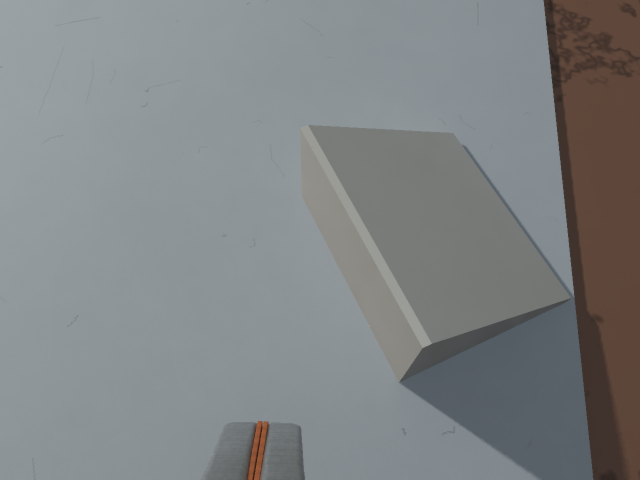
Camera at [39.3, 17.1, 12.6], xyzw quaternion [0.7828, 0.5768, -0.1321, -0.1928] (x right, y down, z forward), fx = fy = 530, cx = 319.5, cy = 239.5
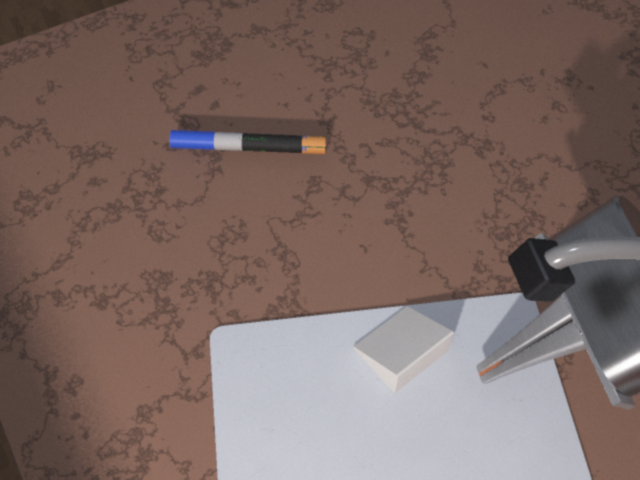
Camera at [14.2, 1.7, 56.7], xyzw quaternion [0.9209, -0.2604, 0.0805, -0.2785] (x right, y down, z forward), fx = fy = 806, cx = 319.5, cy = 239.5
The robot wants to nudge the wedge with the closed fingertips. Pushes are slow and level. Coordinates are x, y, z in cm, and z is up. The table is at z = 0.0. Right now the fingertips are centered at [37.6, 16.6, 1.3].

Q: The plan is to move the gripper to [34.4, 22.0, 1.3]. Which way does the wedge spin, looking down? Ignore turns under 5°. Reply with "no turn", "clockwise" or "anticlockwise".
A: anticlockwise

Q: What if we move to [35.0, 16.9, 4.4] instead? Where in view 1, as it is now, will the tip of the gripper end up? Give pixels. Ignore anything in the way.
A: [231, 242]

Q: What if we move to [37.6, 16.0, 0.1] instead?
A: [241, 444]

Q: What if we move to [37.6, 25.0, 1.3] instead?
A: [625, 312]

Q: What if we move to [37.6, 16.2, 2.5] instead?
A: [237, 426]
